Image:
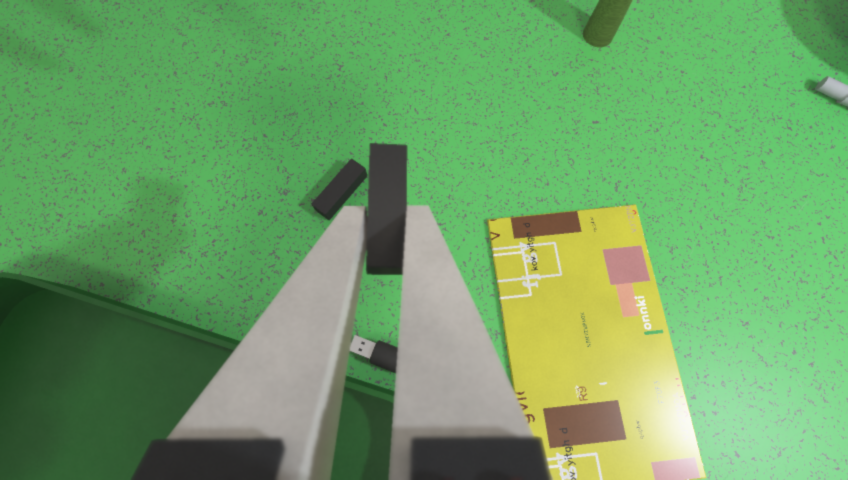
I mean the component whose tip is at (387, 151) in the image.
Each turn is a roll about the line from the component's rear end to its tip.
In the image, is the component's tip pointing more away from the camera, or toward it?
away

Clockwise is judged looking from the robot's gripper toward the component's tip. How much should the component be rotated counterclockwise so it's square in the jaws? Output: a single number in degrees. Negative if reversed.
6.8

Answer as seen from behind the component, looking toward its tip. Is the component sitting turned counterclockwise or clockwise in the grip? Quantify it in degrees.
clockwise, 6.8 degrees
